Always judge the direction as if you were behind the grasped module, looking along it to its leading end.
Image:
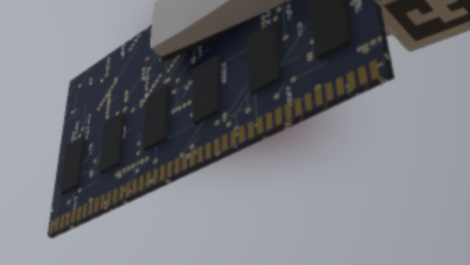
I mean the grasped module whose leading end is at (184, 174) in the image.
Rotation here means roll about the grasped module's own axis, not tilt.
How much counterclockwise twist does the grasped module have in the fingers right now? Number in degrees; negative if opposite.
-9.4
